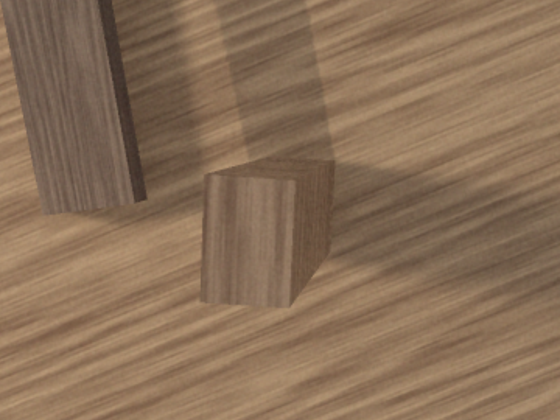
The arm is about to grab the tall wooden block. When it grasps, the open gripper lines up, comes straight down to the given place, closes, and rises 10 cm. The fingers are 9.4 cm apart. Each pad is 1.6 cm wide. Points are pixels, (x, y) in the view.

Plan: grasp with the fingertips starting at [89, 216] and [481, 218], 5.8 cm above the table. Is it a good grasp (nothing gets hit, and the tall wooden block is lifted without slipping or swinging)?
Yes.
